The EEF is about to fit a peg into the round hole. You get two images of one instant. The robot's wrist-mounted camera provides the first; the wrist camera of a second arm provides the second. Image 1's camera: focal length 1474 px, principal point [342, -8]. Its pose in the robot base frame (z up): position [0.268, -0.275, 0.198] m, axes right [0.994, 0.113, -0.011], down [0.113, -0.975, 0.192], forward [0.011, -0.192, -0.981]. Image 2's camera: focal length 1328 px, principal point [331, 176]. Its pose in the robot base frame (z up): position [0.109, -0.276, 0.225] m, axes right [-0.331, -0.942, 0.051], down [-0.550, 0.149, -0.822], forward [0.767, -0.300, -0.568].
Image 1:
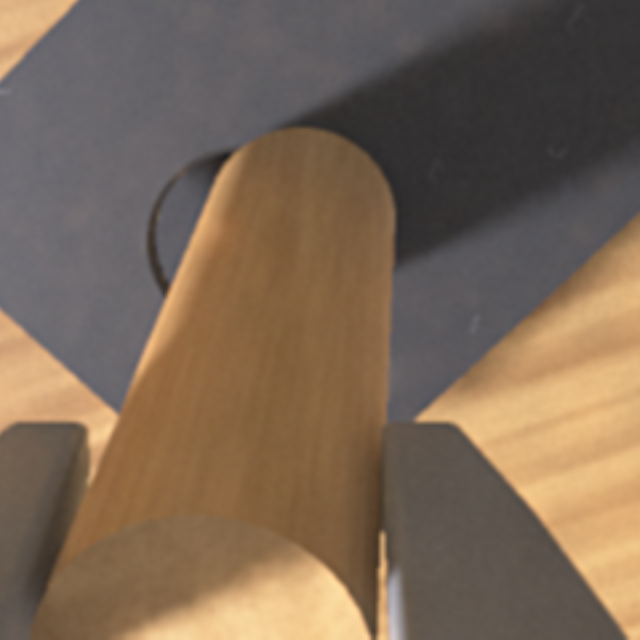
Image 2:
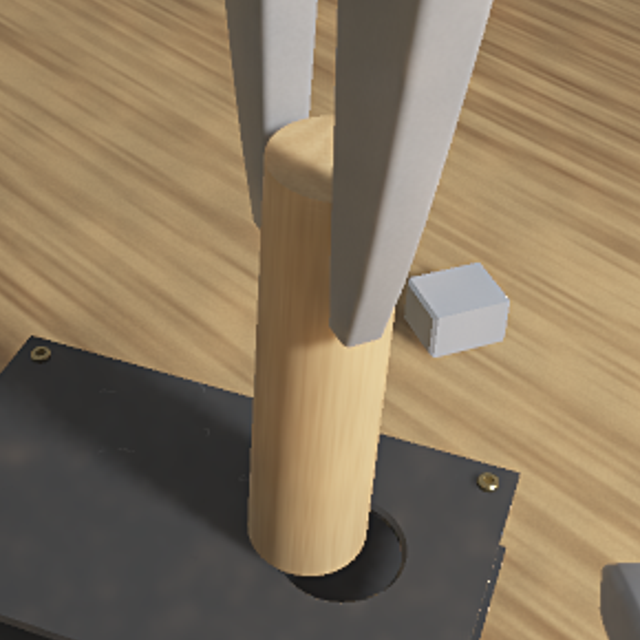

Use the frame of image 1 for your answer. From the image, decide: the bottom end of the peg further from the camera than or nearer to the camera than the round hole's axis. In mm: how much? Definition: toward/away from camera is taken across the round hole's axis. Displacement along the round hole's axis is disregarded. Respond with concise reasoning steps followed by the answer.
Image 1: tip at [301, 217], round hole at [250, 244]
Image 2: tip at [307, 526], round hole at [339, 546]
Let g be the gap along the axis, d the offset away from image 1's camera, and s the offset to the right in image 1
s ≈ 5.7 mm
In image 1 it looks -4.4 mm out along the axis: 0.36 g + 0.93 d - 0.04 s = -4.4
In image 2 it looks 3.2 mm out along the axis: 0.64 g + 0.27 d + 0.72 s = 3.2
Solving: g = 0.6 mm, d = -4.7 mm
Answer: nearer, 4.7 mm
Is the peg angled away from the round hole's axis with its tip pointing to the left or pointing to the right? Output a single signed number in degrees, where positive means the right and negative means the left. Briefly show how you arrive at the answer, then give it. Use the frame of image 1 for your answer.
Tip at [301, 217]
50 mm back along its center line: [259, 407]
If it were straight, that would be at [280, 408]
The difference has a component of 20.6 px to the left
At about 11.17 px/mm, that's 20.6 / 11.17 = 1.8 mm
Its back end leans asin(1.8 / 50) = 2° that way, so its tip points to the right
Answer: 2
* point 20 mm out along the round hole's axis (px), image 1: [237, 309]
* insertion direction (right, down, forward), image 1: [0.01, -0.19, 0.98]
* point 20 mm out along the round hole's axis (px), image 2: [345, 472]
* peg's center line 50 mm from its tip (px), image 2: [323, 335]
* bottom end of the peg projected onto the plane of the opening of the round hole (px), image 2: [307, 528]
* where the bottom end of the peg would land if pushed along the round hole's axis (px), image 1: [301, 215]
